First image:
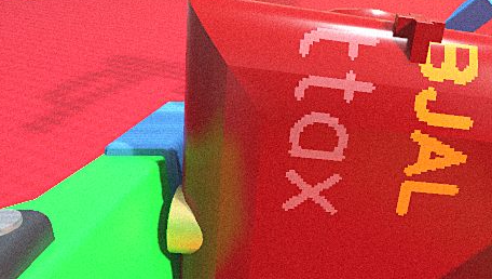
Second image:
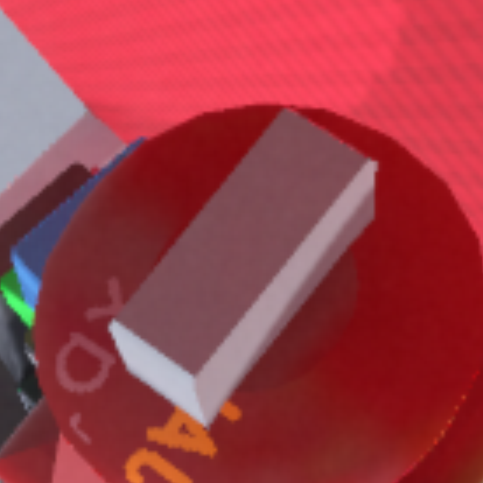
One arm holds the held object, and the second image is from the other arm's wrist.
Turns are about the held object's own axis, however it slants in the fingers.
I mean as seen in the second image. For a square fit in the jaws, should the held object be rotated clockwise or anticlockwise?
clockwise
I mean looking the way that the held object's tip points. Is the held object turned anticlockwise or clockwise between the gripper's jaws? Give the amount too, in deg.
9° clockwise
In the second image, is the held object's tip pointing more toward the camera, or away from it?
toward
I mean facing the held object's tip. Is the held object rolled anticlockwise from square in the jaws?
yes
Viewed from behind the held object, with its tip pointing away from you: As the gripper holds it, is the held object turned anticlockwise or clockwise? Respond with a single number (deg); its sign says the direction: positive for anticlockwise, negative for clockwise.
-9
